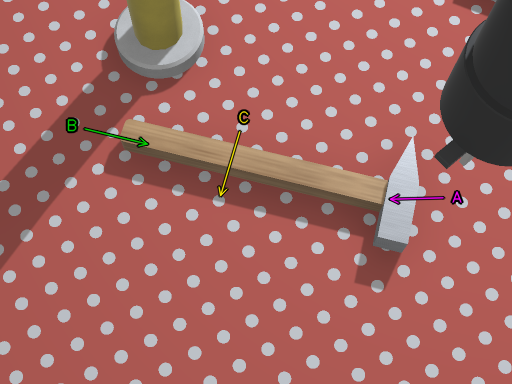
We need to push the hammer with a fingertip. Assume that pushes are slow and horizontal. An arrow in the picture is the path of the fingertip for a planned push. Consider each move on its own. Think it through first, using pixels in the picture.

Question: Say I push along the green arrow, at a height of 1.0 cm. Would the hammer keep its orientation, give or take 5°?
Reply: Center of mass: (377, 196)
Path: (84, 128) to (147, 143)
Looking along the push, its line passes 0.1 cm right of the center of mass.
That leaves almost no lever to turn it.
Answer: Yes.

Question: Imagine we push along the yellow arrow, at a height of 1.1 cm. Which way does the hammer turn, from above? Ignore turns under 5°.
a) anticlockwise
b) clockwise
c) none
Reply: Center of mass: (377, 196)
Path: (239, 131) to (220, 195)
Looking along the push, its line passes 14.1 cm right of the center of mass.
Pushing on the right turns it counterclockwise.
Answer: a
